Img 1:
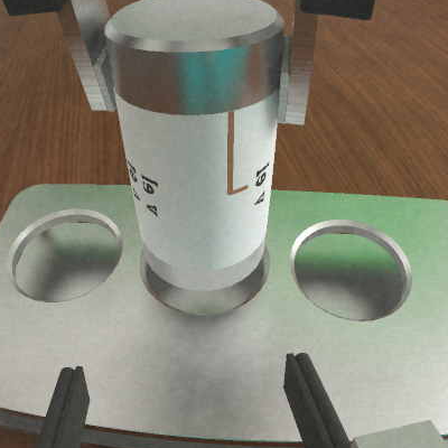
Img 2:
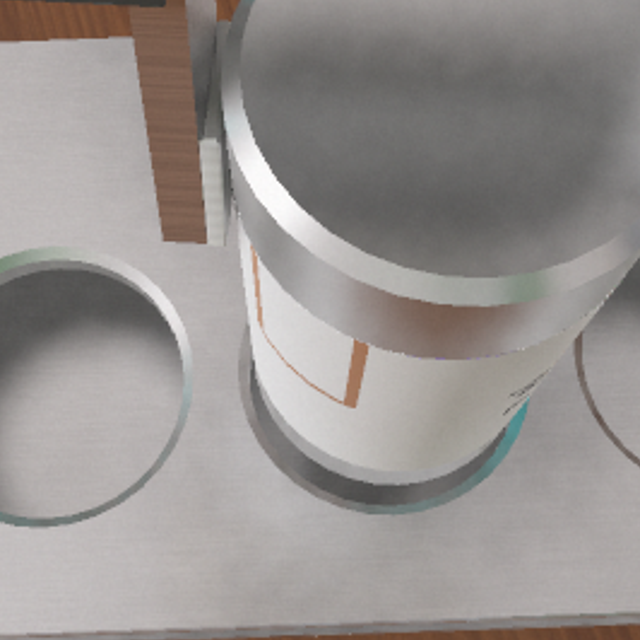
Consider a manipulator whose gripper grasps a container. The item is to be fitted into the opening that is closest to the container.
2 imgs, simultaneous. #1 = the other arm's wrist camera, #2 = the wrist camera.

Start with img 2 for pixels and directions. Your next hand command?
It's lined up and straight, so push it straight in.
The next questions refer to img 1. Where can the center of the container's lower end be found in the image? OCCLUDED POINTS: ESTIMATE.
[203, 244]
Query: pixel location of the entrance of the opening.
[204, 259]
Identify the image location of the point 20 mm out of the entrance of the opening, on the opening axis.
[203, 226]
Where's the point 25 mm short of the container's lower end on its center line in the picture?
[202, 199]
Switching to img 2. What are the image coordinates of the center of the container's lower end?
[387, 353]
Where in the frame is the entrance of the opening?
[383, 368]
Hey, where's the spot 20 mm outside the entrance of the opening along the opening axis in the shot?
[392, 335]
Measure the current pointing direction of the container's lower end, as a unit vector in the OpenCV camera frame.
[0.02, 0.32, 0.95]
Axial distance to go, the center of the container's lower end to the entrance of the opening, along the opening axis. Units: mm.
9.5 mm
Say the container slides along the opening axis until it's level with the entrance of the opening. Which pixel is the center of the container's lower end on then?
[383, 368]
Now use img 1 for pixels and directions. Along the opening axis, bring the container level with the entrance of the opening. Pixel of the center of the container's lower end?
[204, 259]
